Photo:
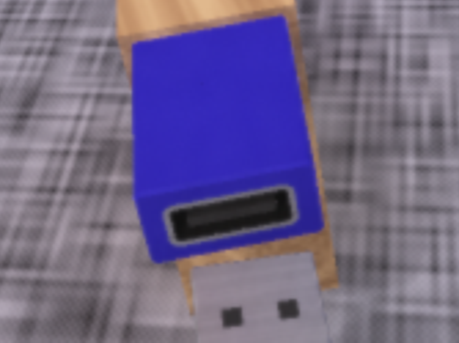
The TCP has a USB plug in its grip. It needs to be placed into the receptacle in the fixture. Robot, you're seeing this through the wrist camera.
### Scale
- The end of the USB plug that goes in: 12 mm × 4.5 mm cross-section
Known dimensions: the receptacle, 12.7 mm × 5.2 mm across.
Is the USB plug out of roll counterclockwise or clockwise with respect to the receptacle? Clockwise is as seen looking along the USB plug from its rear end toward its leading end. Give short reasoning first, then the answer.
Across its leading end, its midline runs from [191, 280] to [311, 263]
Matched to the receptacle, that would run from [192, 285] to [311, 258]
So it's rolled about 7° clockwise
So: Clockwise
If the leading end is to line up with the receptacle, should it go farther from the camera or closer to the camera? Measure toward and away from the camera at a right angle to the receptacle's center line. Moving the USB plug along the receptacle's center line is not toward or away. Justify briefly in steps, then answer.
Leading end at [252, 272], receptacle at [231, 215]
Gap along the axis ≈ 7.9 mm
Pushed straight in, it lands at [243, 202]
Its miss has a component of 11.5 px closer to the camera
Scale that way ≈ 6.33 px/mm
Offset = 11.5 / 6.33 = 1.8 mm
So: Farther
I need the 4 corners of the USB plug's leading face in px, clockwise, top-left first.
[190, 265], [312, 249], [311, 278], [192, 295]
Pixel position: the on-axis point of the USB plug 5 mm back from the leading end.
[259, 321]
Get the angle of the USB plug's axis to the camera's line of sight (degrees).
56
